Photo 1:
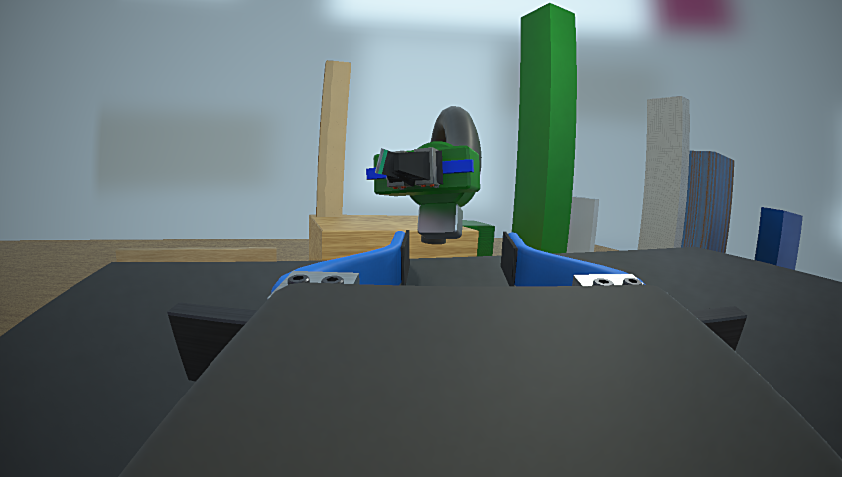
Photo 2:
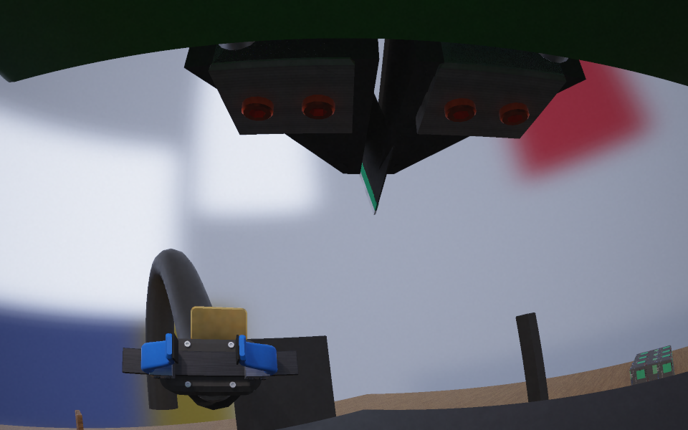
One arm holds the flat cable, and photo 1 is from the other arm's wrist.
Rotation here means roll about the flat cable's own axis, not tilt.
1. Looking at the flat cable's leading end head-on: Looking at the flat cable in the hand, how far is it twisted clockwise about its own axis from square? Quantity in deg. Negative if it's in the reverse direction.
18

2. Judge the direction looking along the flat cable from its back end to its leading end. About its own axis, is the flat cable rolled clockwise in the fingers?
no
